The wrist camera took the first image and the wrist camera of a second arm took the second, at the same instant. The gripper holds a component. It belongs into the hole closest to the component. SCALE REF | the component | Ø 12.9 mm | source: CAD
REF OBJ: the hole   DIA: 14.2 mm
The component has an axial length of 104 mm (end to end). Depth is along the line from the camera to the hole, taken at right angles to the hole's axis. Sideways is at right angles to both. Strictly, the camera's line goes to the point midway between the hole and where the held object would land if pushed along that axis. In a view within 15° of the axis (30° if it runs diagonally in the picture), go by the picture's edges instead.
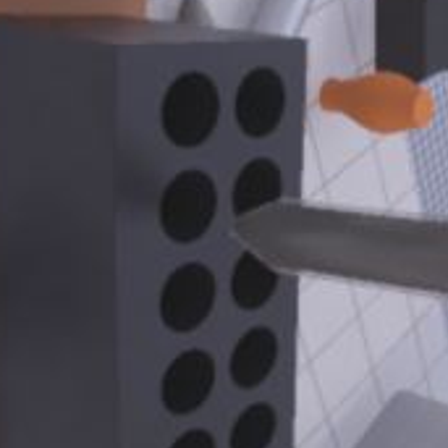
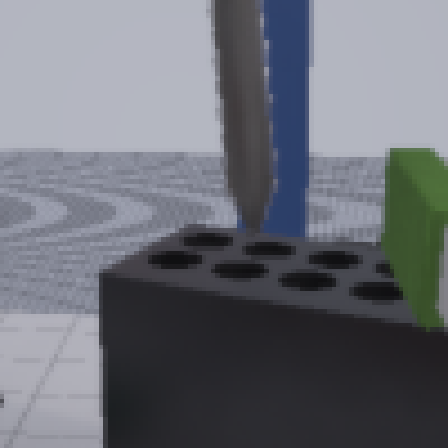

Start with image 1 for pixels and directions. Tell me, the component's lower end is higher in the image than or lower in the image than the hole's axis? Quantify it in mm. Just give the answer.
0.9 mm lower
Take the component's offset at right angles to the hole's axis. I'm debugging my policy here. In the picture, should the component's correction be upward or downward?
Upward
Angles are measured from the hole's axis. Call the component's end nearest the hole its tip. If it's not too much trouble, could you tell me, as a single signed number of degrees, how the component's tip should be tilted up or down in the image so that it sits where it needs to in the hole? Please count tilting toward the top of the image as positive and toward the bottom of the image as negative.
+6°
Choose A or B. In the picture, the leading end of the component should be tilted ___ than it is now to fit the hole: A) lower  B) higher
B
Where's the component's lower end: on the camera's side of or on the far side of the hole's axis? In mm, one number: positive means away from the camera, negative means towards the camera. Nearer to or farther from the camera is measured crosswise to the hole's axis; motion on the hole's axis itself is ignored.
+3.9
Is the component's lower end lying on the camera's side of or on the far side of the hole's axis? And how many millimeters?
3.9 mm to the far side
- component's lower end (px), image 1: (235, 226)
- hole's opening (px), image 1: (189, 206)
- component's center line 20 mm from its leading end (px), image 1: (321, 240)
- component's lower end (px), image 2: (254, 233)
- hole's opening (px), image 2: (239, 270)
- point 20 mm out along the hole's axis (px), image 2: (240, 191)
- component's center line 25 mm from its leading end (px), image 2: (246, 132)
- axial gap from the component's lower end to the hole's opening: 8.9 mm
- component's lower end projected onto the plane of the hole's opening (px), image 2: (253, 267)
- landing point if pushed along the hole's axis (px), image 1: (201, 215)
